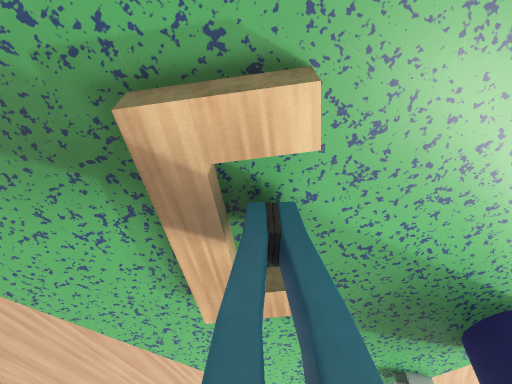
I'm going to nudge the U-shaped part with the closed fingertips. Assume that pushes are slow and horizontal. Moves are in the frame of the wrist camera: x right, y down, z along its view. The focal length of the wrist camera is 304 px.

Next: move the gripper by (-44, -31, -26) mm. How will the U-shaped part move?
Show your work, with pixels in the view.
The push goes from (270, 220) to (150, 139).
In the view, it goes mostly left.
The center of mass is at (228, 229).
The push's line passes above the center of mass.
Pushing left, above the center of mass, turns it counterclockwise.
Answer: It slides, and turns counterclockwise by about 20° (seen from above).

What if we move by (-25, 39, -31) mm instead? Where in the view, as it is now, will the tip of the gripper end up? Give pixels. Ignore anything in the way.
(202, 343)

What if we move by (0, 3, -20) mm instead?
(273, 234)
